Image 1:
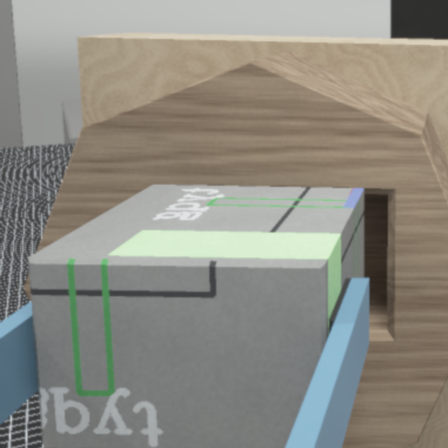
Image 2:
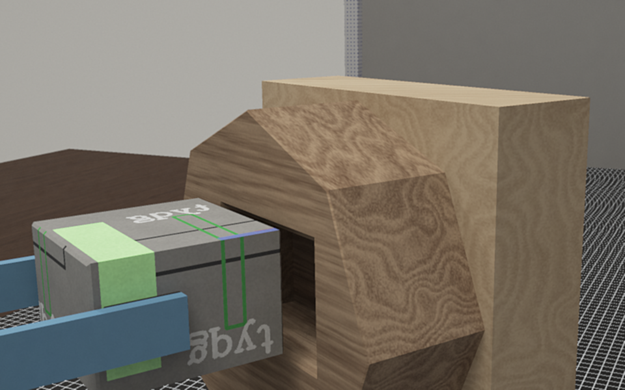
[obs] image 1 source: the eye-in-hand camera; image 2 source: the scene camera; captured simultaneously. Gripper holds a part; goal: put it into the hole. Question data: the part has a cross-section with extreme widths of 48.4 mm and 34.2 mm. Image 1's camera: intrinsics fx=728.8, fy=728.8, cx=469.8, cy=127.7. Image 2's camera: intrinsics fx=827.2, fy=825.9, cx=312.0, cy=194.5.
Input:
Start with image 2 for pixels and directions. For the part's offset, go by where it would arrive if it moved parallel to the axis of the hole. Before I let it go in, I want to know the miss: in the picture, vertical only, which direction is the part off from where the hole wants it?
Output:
Up
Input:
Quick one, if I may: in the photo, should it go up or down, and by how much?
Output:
Down, 5 mm
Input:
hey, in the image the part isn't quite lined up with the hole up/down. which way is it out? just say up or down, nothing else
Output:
up
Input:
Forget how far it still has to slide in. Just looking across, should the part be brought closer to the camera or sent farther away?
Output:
closer
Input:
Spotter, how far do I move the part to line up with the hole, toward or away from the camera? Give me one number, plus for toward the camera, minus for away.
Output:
+3 mm
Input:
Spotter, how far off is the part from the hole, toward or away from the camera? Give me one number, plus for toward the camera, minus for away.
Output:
-3 mm
